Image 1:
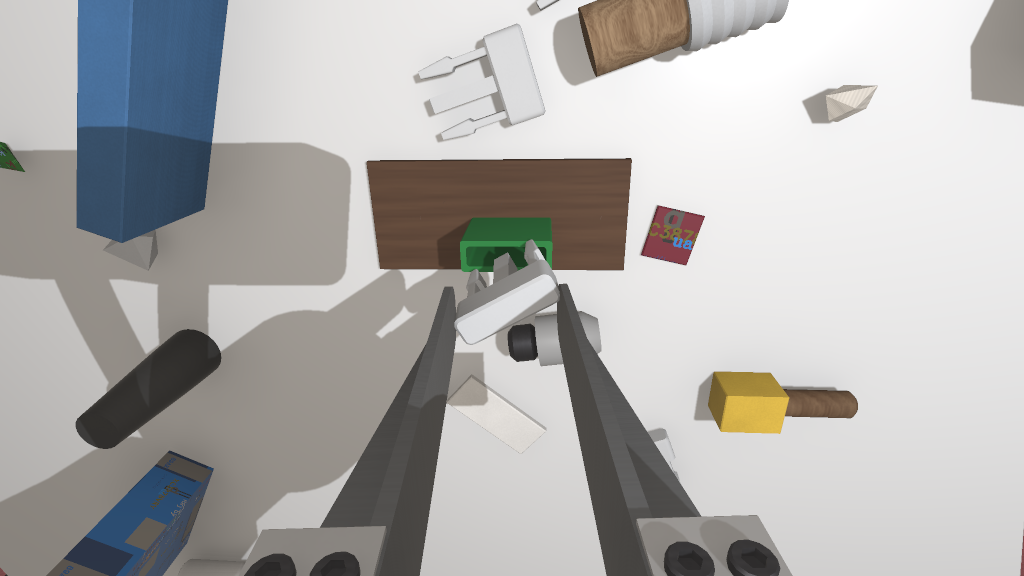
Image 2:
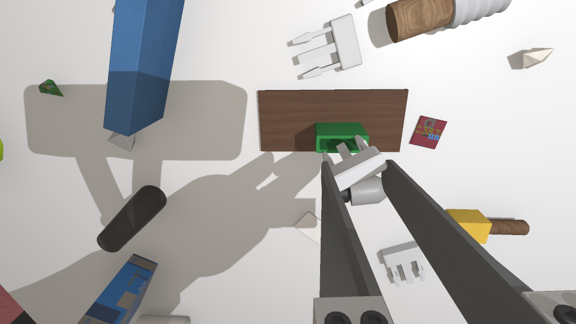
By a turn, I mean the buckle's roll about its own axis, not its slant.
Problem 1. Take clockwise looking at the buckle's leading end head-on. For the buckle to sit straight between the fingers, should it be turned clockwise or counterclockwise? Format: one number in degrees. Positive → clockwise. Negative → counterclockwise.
-28
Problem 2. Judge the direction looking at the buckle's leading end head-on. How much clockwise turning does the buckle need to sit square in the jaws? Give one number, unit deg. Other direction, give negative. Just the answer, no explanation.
-28
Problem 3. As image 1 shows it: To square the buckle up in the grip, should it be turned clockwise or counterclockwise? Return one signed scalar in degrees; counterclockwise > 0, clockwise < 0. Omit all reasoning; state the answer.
-28
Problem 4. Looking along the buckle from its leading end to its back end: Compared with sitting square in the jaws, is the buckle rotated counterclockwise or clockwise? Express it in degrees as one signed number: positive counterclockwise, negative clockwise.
-28
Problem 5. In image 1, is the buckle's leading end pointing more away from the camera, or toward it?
away
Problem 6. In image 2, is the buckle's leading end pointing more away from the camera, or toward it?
away
